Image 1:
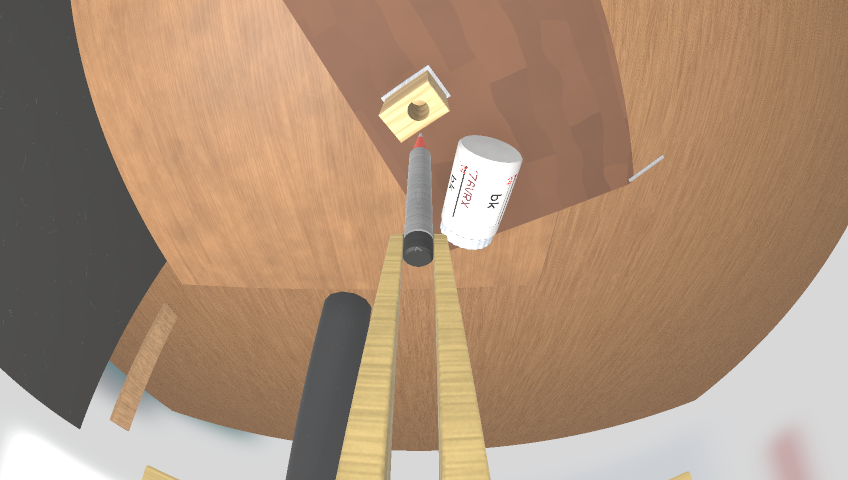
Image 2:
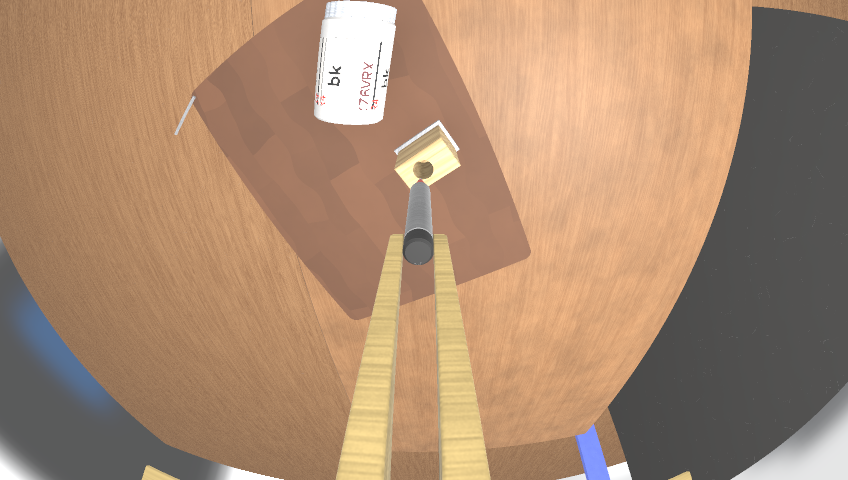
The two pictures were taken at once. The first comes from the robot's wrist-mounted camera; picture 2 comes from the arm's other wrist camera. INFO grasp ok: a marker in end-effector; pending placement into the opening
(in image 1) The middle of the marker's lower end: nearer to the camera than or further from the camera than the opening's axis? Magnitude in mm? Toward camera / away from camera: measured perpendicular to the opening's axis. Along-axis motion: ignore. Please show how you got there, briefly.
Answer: Image 1: leading end at (420, 133), opening at (418, 110)
Image 2: leading end at (420, 178), opening at (423, 169)
Let g be the gap along the axis, d the offset away from image 1's camera, and s the offset to the right in image 1
s ≈ 2.0 mm
In image 1 it looks 14.8 mm out along the axis: 0.3 g + 0.96 d - 0.01 s = 14.8
In image 2 it looks 6.3 mm out along the axis: 0.34 g - 0.94 d - 0.03 s = 6.3
Solving: g = 32.9 mm, d = 5.1 mm
=> 5.1 mm further
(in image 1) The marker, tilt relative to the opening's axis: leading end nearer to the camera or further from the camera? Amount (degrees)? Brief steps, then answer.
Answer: If it were straight, the marker would be seen about 21° from end-on
It's seen about 27° from end-on
Its tail end leans 27 - 21 = 6° further from the camera, so its leading end points nearer to the camera
=> 6° nearer
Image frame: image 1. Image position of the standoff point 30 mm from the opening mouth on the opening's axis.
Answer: (417, 124)
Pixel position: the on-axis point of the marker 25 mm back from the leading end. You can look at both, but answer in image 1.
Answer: (420, 153)
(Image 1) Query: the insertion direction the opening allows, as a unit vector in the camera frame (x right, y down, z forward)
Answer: [0.00, -0.65, 0.76]
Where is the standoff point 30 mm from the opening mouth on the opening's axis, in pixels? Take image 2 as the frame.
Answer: (423, 184)
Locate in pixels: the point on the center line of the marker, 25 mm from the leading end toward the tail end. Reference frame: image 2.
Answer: (420, 190)
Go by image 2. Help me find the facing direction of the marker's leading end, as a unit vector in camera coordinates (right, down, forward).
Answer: [0.00, -0.45, 0.89]
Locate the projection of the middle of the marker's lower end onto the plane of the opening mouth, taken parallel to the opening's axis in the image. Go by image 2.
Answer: (420, 163)
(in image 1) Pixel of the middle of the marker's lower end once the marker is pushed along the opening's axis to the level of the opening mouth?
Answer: (420, 117)
